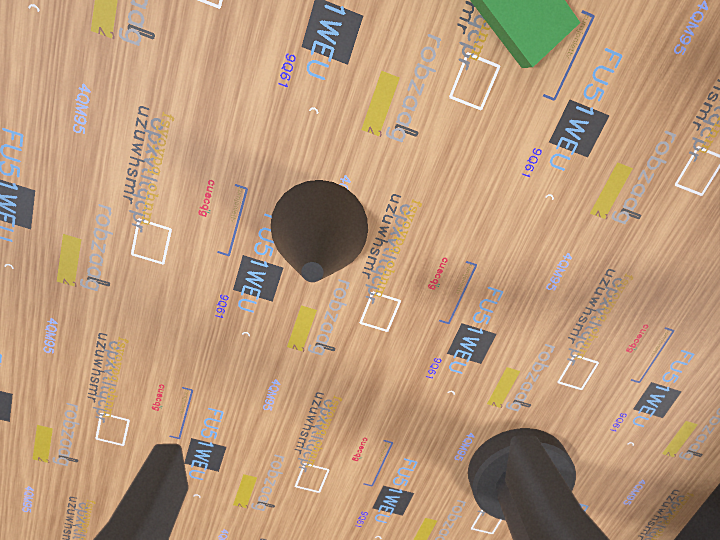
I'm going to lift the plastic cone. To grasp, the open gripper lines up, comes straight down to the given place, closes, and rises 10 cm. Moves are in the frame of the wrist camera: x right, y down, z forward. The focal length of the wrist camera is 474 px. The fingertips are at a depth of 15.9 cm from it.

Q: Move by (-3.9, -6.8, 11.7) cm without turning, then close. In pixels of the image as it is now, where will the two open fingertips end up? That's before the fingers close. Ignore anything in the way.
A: (192, 266) and (378, 264)

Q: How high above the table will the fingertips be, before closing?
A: 6.7 cm

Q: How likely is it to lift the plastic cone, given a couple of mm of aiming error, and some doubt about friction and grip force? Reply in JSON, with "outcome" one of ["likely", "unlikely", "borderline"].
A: {"outcome": "likely"}

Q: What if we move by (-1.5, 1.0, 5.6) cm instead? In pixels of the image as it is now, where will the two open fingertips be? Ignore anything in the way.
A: (197, 438) and (436, 432)

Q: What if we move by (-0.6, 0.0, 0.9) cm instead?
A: (176, 456) and (481, 449)

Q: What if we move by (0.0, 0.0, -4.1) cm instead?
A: (122, 538) and (559, 526)

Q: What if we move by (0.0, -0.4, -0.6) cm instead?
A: (178, 463) and (513, 455)

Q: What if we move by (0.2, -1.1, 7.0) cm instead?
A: (243, 383) and (467, 379)

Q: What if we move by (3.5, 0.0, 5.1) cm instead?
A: (307, 419) and (550, 414)

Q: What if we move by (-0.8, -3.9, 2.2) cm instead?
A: (185, 341) and (469, 336)

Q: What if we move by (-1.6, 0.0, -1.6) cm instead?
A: (112, 489) and (471, 480)
